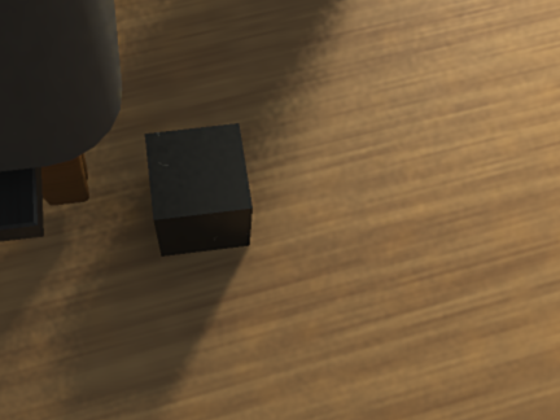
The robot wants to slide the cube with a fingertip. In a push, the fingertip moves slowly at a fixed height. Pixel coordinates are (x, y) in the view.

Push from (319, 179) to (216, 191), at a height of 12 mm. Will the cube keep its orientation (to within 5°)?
Yes

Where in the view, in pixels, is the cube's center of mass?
(199, 191)
